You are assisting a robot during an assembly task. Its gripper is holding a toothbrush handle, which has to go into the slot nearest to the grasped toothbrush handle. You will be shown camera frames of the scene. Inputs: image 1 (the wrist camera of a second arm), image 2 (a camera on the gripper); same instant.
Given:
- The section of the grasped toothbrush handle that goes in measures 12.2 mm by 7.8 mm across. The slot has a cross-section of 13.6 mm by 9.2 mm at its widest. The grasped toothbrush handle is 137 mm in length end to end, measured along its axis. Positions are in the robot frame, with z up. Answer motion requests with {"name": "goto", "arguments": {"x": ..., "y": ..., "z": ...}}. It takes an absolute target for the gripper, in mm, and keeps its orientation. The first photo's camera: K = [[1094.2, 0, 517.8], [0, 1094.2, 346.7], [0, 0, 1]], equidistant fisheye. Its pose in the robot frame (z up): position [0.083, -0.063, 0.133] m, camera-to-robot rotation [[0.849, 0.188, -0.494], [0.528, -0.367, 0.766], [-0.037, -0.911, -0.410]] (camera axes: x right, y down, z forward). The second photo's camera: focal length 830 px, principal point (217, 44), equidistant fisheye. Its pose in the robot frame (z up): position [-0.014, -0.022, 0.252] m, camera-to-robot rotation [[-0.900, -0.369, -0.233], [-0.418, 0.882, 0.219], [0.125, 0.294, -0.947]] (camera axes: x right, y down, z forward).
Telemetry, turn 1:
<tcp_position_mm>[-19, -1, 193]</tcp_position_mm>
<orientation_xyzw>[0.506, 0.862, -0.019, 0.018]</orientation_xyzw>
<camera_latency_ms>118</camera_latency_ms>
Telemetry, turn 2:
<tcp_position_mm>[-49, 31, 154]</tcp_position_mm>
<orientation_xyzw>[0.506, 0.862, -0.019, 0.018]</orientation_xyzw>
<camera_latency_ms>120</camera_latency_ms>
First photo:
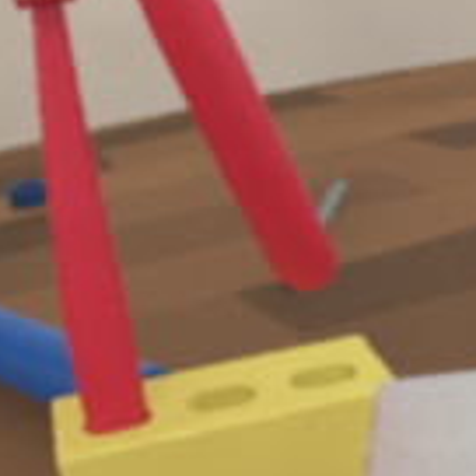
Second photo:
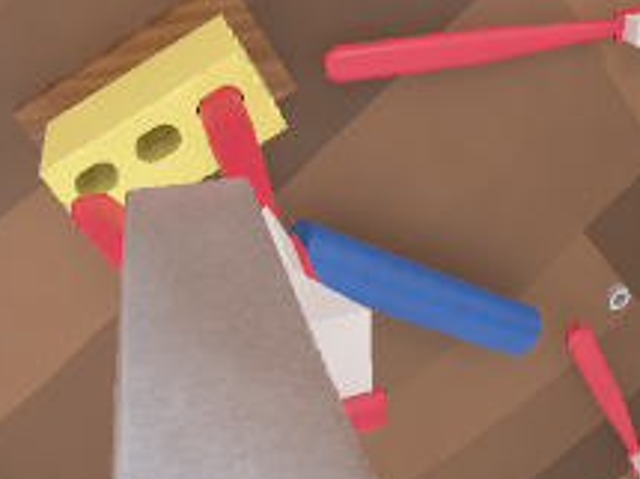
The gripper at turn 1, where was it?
[-19, -1, 193]
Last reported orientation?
[0.506, 0.862, -0.019, 0.018]
